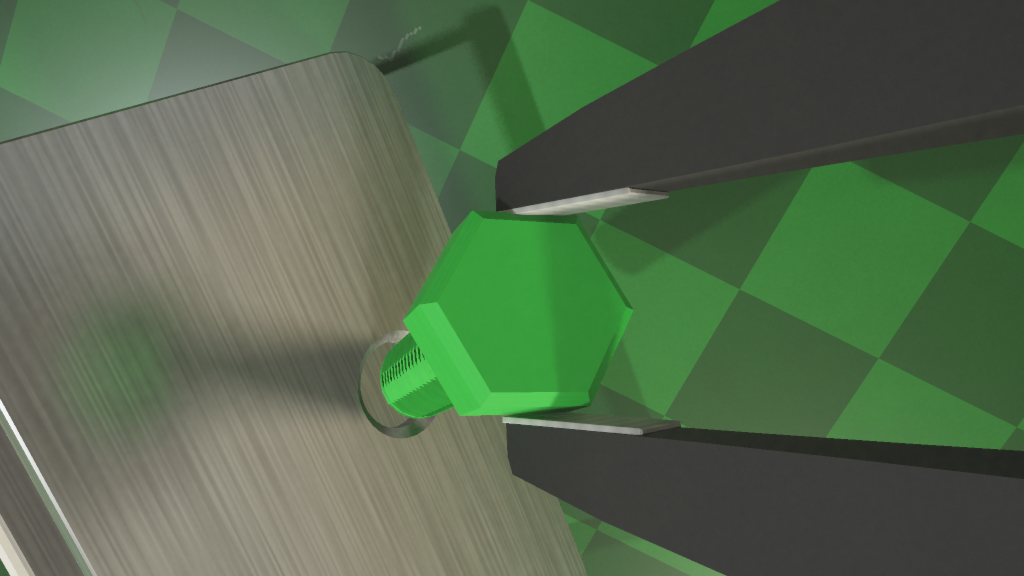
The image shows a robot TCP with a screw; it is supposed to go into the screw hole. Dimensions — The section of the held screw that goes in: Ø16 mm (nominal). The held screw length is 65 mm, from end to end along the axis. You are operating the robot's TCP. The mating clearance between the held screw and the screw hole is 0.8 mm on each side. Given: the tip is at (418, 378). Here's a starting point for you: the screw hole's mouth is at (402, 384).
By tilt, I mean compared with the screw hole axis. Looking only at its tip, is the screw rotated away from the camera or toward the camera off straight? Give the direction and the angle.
Away from the camera, 25°

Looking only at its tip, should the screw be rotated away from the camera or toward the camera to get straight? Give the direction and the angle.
Toward the camera, 25°

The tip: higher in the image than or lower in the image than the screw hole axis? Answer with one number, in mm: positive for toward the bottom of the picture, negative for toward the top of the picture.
-0.9

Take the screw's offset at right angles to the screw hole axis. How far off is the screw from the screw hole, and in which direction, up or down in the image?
0.9 mm up

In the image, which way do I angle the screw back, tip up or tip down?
Tip up

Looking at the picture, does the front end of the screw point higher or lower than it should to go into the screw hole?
lower

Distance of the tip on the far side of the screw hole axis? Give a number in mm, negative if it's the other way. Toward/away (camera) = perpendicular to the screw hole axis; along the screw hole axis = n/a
-0.4

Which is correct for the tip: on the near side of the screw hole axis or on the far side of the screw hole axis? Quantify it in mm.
0.4 mm to the near side
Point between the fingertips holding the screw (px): (517, 316)
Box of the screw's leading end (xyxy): [382, 342, 454, 415]
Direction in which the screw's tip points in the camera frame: [-0.32, 0.24, 0.92]
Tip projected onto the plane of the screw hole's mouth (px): (400, 379)
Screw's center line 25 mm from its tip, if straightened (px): (508, 373)
